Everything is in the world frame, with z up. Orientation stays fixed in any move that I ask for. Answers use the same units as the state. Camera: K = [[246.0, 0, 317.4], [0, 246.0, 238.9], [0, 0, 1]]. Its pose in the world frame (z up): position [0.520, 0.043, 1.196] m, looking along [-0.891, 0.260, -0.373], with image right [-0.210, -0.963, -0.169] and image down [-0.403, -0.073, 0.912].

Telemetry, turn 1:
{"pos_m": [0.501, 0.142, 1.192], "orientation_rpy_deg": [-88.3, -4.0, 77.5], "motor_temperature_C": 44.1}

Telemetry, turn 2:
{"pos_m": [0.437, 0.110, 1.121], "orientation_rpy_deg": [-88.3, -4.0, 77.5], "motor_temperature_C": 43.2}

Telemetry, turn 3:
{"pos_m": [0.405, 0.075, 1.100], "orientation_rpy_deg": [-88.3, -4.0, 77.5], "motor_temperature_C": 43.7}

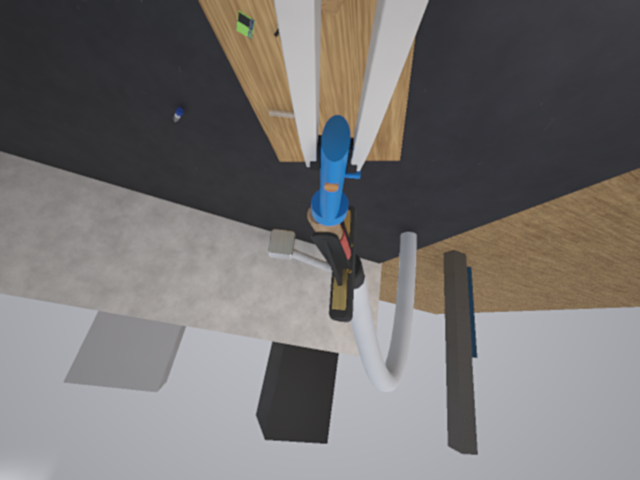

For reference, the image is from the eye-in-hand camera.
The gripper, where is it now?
[0.405, 0.075, 1.100]

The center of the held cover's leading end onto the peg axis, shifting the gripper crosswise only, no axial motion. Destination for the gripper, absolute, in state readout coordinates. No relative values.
[0.405, 0.083, 1.100]

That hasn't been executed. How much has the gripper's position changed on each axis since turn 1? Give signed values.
[-0.096, -0.067, -0.092]
